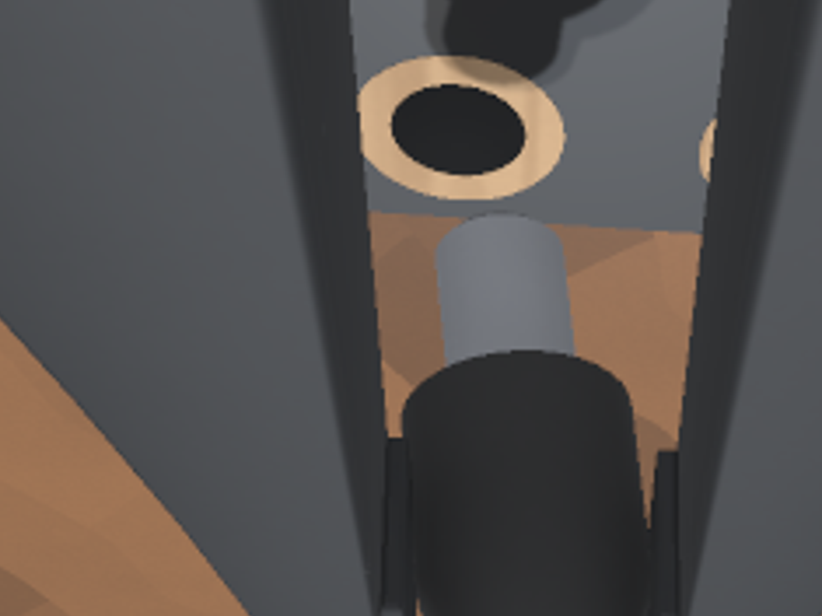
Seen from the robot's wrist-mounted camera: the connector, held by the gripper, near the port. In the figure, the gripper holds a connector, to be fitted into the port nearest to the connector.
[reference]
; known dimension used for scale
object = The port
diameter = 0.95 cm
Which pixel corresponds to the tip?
(497, 239)

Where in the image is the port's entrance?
(458, 130)

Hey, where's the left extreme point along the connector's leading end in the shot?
(453, 240)

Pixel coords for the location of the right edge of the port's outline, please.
(525, 136)

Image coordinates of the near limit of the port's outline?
(459, 84)

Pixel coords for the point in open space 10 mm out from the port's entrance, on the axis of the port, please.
(455, 251)

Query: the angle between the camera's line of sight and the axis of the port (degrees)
51 degrees

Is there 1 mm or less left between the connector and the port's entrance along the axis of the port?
no

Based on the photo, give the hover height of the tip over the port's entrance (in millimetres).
9.9 mm

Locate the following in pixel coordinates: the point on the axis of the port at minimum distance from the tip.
(455, 251)

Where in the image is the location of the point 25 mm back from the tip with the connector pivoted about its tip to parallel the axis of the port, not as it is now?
(491, 563)

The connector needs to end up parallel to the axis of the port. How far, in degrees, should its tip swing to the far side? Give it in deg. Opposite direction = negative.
0

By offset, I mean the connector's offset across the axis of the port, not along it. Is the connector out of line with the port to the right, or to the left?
right

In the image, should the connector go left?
Yes

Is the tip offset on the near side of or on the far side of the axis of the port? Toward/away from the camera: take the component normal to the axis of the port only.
near side

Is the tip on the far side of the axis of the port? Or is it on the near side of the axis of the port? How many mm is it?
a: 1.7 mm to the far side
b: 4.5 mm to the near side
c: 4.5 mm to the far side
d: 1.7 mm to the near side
d

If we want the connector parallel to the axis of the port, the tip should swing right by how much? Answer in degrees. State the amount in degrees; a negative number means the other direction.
6

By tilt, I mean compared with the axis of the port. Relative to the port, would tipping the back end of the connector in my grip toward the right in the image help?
No
